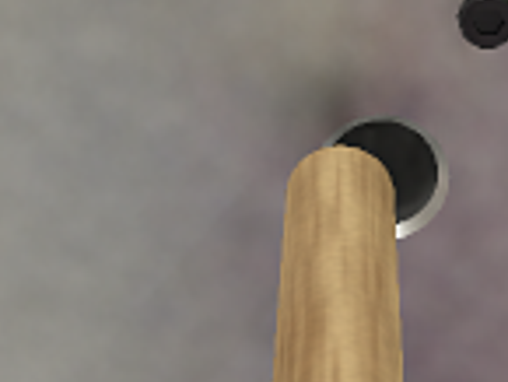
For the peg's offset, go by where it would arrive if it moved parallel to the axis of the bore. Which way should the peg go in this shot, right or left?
It should go right.
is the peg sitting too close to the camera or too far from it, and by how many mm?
too close to the camera, 2.0 mm
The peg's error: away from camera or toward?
Toward the camera.
